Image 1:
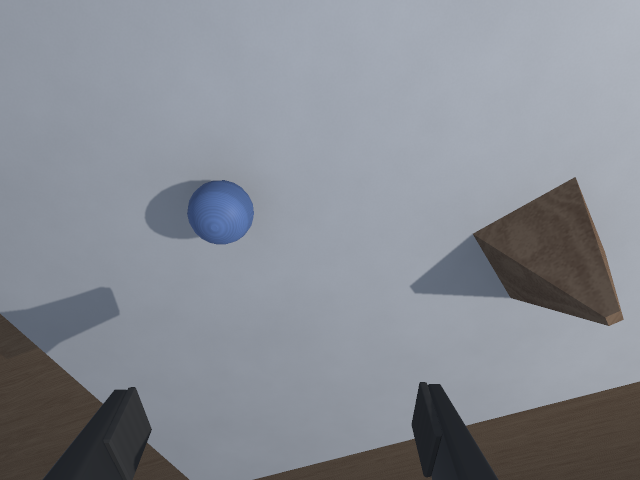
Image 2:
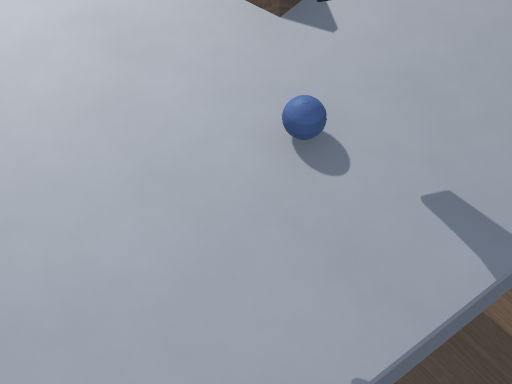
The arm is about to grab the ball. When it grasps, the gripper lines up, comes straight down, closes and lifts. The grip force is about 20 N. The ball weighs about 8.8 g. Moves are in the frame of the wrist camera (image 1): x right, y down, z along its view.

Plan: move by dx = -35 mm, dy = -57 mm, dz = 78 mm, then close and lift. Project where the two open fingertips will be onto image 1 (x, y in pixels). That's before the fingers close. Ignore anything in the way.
(147, 213) and (300, 212)

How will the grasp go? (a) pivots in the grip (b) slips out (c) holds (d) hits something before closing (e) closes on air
c
